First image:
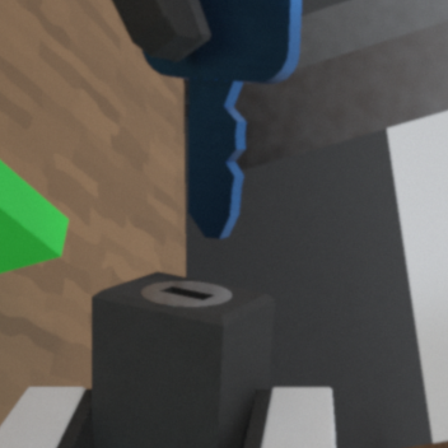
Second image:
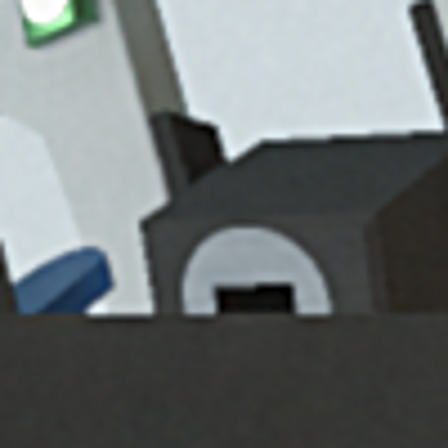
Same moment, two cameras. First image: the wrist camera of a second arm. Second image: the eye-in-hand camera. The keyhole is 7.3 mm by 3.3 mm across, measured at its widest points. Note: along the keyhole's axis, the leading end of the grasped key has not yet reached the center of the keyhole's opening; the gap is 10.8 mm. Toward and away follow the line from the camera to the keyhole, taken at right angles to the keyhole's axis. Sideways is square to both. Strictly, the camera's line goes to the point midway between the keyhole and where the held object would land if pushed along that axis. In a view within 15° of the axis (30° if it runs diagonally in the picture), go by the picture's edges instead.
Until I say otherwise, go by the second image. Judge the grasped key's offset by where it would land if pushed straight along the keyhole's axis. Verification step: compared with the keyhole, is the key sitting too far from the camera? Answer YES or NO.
YES

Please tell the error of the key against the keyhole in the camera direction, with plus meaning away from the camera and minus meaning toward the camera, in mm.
+3.5 mm

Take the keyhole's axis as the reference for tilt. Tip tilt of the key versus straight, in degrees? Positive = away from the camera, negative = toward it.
+2°

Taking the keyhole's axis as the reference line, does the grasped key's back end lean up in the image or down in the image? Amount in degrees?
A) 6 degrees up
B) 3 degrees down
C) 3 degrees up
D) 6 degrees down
B

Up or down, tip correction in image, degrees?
Down 3°
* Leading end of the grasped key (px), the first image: (216, 237)
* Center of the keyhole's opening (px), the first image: (187, 293)
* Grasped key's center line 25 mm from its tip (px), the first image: (220, 30)
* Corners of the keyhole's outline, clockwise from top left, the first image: (158, 291), (172, 286), (215, 295), (203, 300)
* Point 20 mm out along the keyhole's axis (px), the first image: (192, 153)
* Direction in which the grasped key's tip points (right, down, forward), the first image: [-0.07, 0.97, 0.24]
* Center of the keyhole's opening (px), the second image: (255, 302)
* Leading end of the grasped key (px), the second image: (89, 262)
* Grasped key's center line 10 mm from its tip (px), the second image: (33, 307)
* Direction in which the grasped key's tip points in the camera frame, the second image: [0.45, -0.37, 0.82]
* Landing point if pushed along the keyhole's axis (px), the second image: (149, 222)
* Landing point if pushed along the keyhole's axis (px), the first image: (213, 317)

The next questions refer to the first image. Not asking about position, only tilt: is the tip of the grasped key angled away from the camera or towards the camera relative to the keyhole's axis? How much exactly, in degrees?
Towards, 3 degrees

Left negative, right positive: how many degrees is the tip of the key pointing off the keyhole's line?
2°

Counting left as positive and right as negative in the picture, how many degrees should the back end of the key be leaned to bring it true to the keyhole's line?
-2°

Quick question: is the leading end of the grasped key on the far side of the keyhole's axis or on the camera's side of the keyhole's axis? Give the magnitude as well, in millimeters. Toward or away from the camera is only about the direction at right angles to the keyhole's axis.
Camera's side, 10.3 mm
